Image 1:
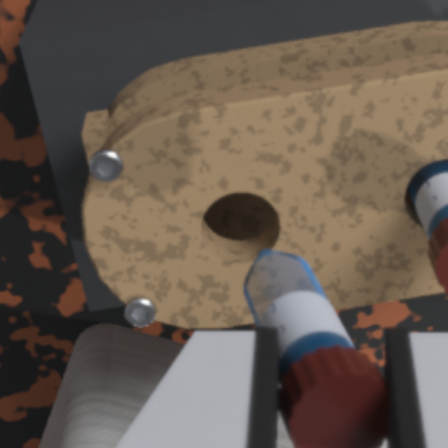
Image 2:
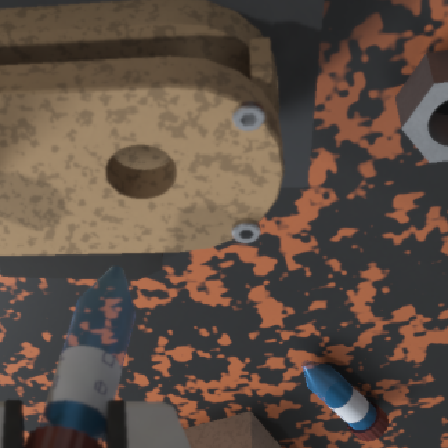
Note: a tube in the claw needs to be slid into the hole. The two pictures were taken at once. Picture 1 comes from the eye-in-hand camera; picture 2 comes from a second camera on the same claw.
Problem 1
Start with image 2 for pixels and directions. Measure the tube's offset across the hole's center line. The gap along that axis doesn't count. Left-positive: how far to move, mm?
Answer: -2 mm

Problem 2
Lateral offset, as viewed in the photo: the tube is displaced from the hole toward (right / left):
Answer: Left

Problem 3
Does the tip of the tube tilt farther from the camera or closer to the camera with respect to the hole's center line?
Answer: closer

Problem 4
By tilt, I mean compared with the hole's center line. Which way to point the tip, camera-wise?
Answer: Away from the camera.

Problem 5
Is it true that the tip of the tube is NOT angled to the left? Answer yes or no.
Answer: yes

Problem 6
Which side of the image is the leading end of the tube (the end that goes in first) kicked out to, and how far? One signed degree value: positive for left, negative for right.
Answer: -8°

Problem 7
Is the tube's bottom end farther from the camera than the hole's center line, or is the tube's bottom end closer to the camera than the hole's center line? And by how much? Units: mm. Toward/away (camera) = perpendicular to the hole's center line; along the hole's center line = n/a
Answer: 4 mm farther

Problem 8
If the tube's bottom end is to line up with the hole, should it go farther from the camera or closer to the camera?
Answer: closer
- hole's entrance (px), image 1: x=240, y=228
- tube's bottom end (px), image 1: x=265, y=257
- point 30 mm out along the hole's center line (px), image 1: x=252, y=347
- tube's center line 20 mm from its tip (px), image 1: x=304, y=338
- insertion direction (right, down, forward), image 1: [-0.08, -0.46, 0.89]
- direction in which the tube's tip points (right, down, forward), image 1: [-0.22, -0.42, 0.88]
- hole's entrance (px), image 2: x=141, y=172
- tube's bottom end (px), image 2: x=117, y=270
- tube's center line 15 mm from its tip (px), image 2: x=94, y=352
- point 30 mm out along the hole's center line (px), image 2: x=130, y=323
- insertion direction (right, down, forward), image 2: [0.10, -0.76, 0.64]
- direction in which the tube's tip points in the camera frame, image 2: [0.24, -0.76, 0.60]
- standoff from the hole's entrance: 17 mm
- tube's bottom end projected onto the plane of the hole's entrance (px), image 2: x=123, y=192
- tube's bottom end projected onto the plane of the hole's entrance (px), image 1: x=257, y=198

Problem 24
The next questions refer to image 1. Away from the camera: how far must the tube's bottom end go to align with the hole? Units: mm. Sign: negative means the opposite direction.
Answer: 4

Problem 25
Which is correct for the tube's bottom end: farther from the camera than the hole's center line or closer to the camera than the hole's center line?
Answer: closer

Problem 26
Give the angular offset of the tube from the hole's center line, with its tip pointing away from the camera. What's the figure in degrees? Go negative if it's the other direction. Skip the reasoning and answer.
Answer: 1

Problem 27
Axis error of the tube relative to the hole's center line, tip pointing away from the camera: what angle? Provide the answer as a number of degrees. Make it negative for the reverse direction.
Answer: 1

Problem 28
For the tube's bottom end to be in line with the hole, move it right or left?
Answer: left

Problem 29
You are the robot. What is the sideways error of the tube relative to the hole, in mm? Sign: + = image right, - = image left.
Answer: +3 mm
